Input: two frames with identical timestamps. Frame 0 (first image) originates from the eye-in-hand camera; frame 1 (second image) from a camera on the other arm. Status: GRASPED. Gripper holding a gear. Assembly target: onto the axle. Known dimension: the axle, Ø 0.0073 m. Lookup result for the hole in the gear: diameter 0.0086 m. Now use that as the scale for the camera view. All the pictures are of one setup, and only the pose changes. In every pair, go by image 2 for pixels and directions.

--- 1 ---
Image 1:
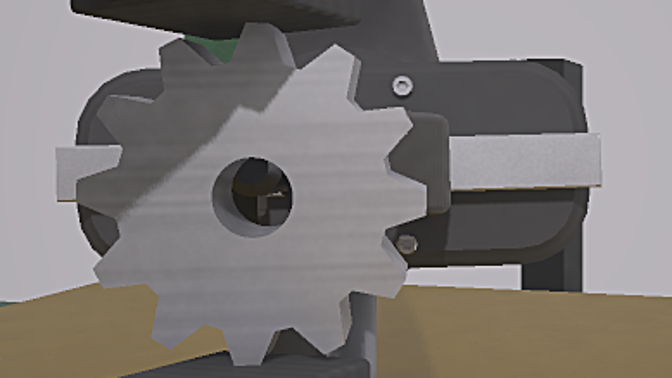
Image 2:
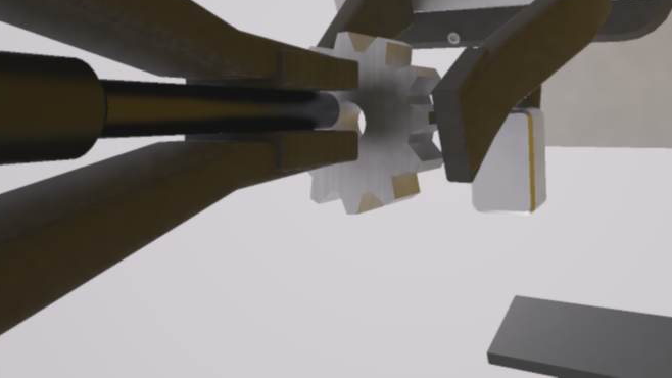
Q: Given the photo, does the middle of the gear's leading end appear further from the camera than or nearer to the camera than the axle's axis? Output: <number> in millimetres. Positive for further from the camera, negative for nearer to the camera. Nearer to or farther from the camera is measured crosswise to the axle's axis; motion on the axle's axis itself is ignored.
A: -2.8
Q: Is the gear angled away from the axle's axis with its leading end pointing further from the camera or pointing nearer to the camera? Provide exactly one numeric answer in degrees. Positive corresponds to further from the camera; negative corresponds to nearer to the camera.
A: 3
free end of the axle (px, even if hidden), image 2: (328, 110)
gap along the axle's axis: 2.6 mm

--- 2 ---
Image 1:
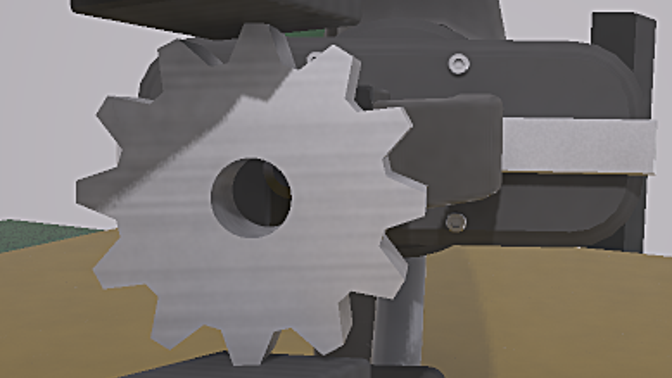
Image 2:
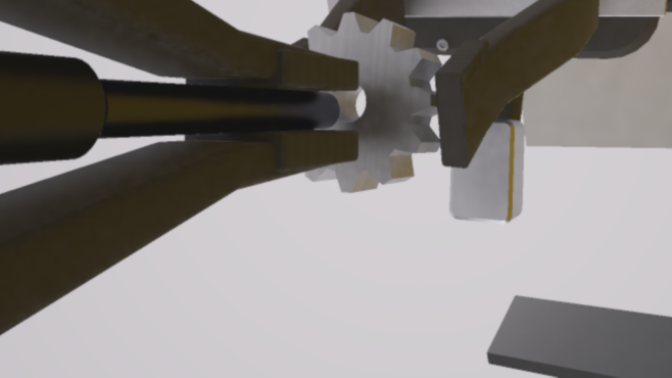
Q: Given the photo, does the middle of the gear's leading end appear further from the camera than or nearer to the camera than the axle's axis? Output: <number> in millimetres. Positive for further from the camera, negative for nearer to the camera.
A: -2.2
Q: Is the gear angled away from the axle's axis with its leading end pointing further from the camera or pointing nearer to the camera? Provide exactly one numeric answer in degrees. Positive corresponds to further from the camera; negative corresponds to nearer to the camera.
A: 0
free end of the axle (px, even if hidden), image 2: (328, 110)
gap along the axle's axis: 3.6 mm

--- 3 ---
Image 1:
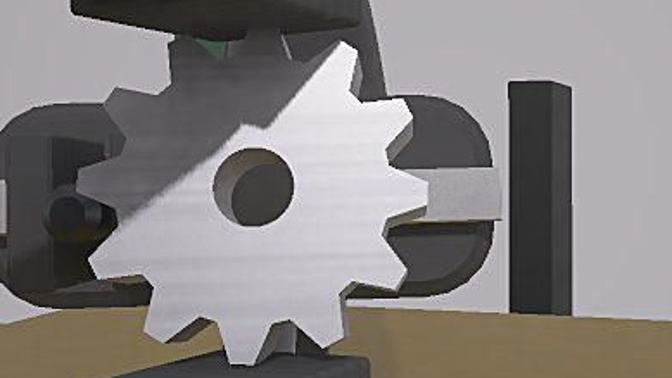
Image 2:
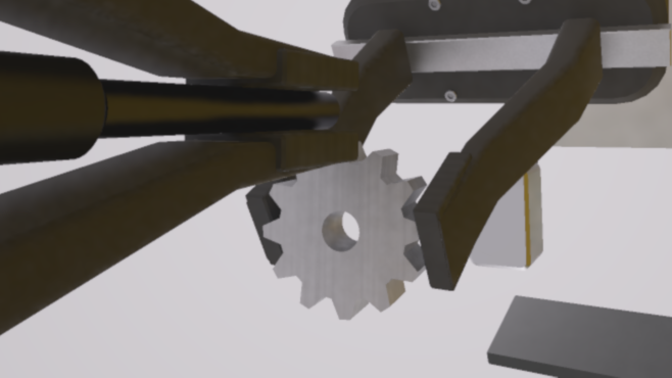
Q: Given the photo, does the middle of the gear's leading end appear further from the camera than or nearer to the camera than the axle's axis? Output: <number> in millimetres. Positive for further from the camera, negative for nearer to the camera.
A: 6.0
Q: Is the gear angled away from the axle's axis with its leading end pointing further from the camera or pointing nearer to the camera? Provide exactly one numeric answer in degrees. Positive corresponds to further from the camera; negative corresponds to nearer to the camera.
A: -8
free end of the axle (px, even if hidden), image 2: (328, 110)
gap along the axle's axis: 6.6 mm

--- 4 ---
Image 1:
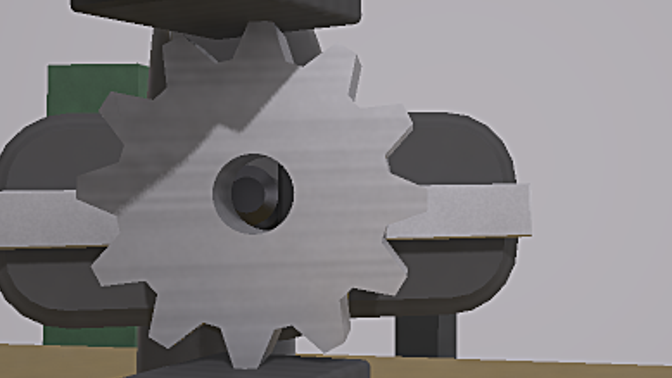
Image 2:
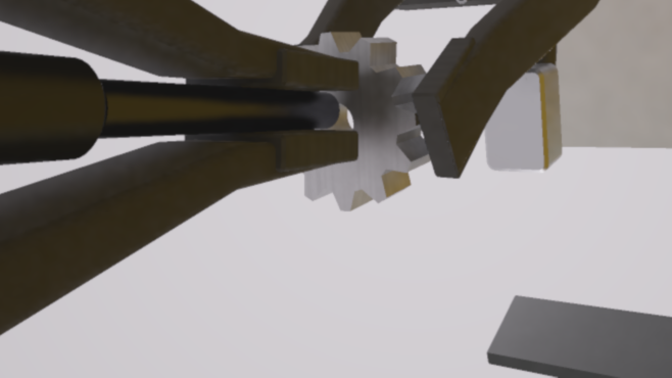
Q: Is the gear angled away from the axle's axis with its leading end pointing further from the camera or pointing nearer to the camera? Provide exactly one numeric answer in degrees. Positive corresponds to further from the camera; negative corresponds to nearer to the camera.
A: 3
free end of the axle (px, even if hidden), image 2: (328, 110)
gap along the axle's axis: 2.7 mm

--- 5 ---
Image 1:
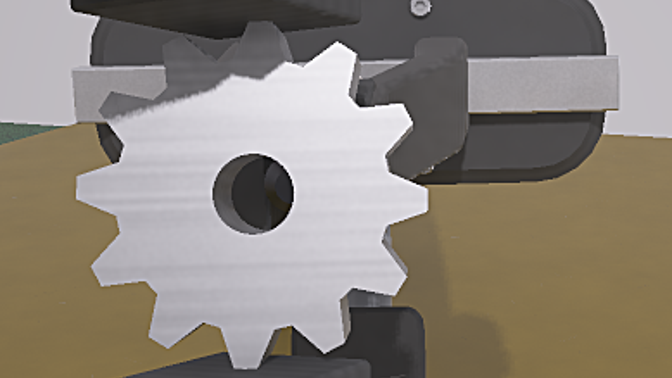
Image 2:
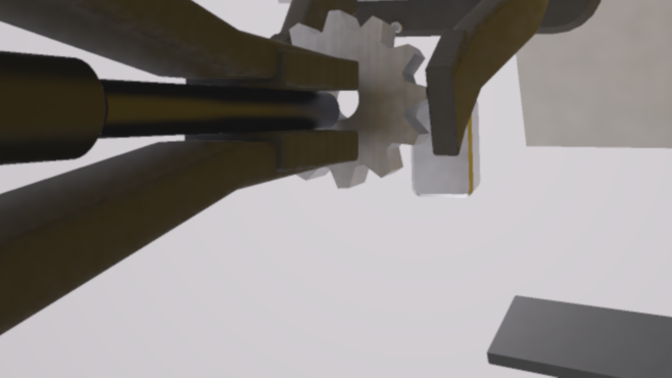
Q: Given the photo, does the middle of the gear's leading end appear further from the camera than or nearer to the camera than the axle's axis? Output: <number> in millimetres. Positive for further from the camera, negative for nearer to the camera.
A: 0.1
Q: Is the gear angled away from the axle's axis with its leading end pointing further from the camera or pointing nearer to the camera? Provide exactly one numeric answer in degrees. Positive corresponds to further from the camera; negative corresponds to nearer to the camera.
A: -12
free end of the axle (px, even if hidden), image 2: (328, 110)
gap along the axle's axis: 3.9 mm

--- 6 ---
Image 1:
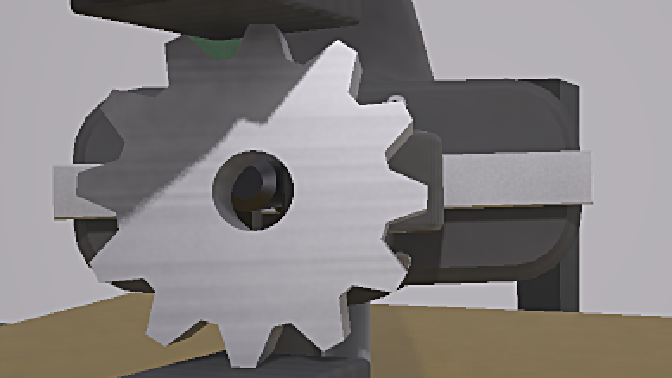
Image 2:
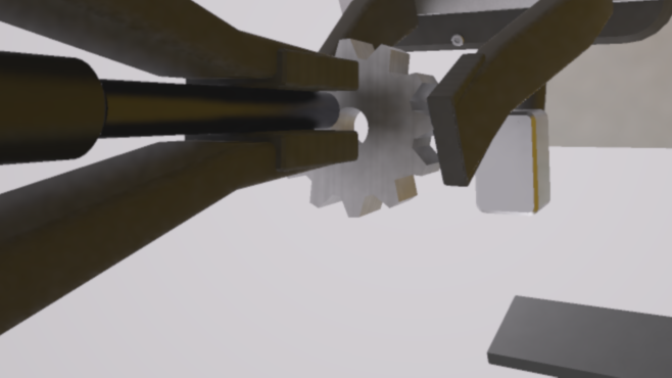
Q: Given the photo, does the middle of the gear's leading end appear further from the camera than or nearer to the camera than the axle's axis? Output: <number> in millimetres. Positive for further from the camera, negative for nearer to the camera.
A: -1.8
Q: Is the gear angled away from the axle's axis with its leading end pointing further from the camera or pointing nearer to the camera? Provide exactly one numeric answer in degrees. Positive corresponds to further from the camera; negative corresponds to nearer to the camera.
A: -4
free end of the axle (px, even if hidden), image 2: (328, 110)
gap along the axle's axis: 5.0 mm
